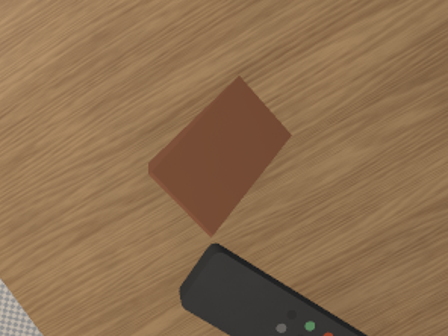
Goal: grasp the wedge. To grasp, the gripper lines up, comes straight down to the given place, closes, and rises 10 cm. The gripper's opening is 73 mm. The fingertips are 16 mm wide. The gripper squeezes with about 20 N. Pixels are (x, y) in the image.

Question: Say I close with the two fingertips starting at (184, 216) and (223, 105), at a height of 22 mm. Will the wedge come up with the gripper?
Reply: No
